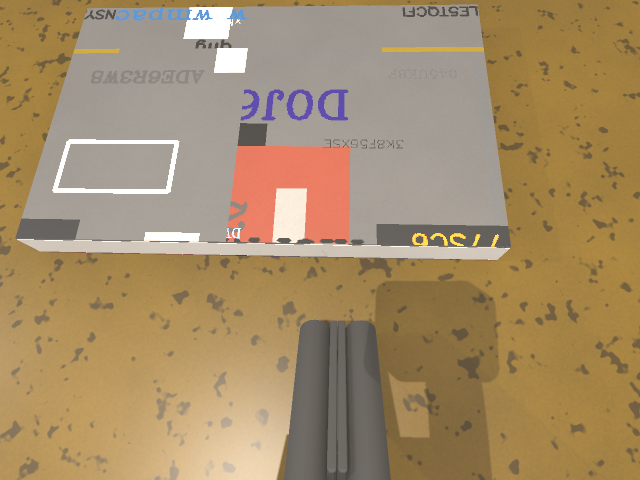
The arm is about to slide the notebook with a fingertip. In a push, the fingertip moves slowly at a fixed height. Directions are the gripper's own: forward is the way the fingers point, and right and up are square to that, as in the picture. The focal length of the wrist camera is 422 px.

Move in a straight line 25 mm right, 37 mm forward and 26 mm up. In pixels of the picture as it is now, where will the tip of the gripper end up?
(417, 193)

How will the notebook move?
It slides, and turns counterclockwise by about 15° (seen from above).
